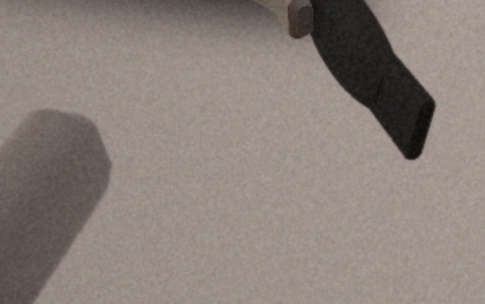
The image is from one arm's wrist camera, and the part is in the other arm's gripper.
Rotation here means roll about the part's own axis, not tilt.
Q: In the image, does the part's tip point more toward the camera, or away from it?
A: toward
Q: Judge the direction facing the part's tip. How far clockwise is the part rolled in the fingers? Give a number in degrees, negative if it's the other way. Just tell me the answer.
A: 13
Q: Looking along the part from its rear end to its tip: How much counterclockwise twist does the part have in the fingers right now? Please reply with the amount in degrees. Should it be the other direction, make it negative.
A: 13
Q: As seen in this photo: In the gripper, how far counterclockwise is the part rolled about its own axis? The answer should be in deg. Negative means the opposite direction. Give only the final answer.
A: -13
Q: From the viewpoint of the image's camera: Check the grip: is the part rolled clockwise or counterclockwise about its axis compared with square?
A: clockwise
